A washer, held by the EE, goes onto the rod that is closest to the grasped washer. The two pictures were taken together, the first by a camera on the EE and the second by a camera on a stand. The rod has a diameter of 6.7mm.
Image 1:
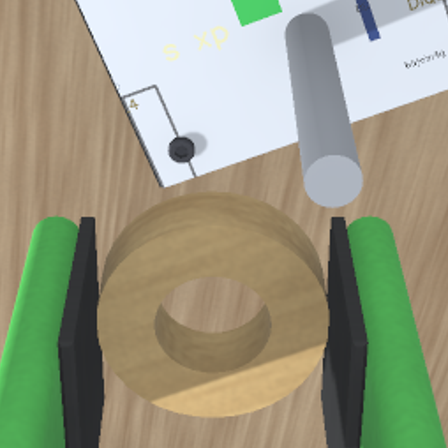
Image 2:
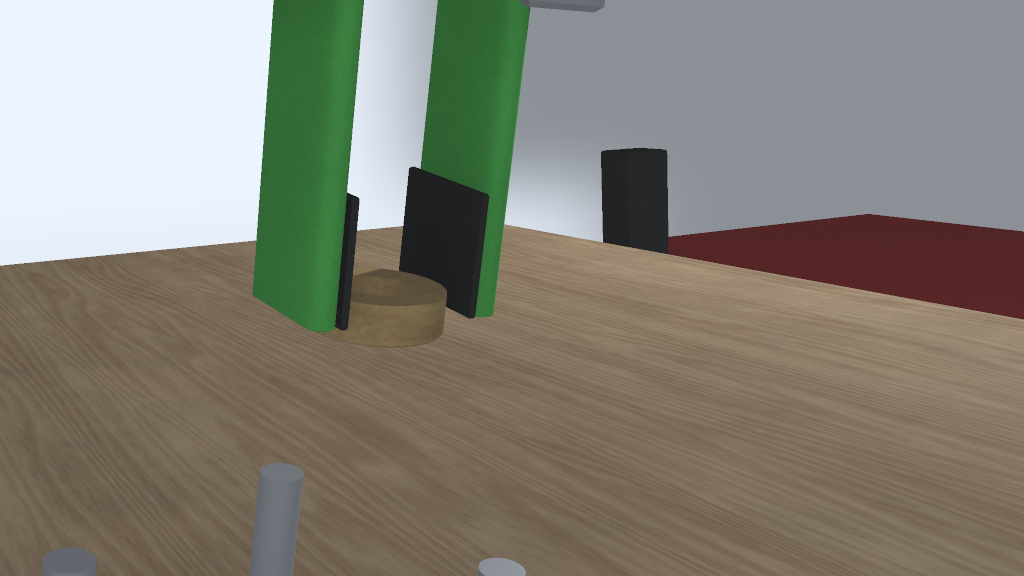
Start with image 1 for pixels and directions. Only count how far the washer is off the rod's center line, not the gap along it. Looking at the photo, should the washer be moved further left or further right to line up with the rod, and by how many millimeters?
Further right, 13.5 mm
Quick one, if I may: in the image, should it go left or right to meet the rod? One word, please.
right
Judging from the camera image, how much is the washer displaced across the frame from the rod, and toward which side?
13.5 mm toward the left
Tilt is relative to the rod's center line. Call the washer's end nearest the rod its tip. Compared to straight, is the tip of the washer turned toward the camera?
Yes
